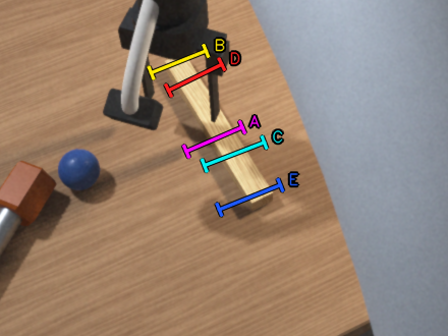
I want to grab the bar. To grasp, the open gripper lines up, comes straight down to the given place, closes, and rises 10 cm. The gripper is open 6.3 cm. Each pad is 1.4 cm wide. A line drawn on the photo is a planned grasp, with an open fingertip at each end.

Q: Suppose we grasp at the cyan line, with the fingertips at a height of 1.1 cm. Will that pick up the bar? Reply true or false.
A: true
